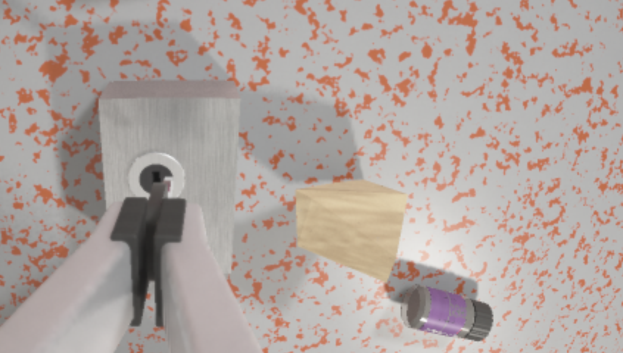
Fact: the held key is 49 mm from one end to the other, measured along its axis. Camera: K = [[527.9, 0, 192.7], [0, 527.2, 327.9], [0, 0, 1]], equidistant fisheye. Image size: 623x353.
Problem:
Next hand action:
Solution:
Tilt the held key's tail end 3° right, pivoting on its tip. Move the held key 4.5 mm left and 7.3 mm to the far side. Then push it straight in.
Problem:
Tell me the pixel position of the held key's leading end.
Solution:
(169, 179)
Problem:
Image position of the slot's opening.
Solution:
(156, 179)
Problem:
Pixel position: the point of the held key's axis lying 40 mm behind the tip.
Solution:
(156, 236)
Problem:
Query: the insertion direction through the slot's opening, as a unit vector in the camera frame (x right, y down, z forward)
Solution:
[-0.01, -0.64, 0.77]
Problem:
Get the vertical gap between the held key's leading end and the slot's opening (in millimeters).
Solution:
15.7 mm
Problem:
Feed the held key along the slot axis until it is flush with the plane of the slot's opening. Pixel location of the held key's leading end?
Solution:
(170, 162)
